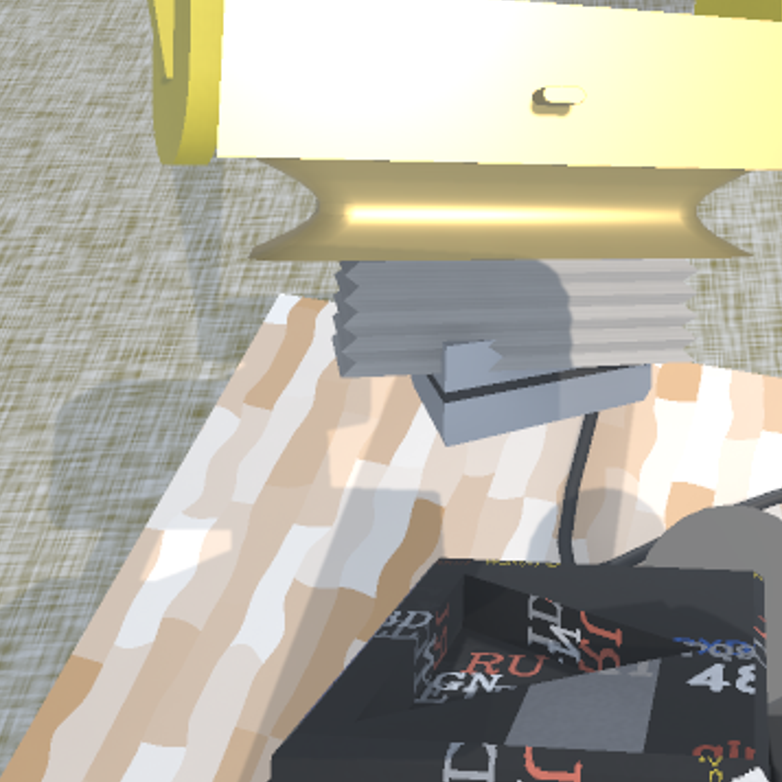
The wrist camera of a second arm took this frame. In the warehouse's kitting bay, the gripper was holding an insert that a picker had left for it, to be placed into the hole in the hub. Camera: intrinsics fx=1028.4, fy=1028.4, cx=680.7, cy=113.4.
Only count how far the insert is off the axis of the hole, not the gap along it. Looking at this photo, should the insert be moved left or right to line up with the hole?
It should be moved right.

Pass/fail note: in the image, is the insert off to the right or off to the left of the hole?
Off to the left

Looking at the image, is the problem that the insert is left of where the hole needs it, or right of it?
It's left of it.
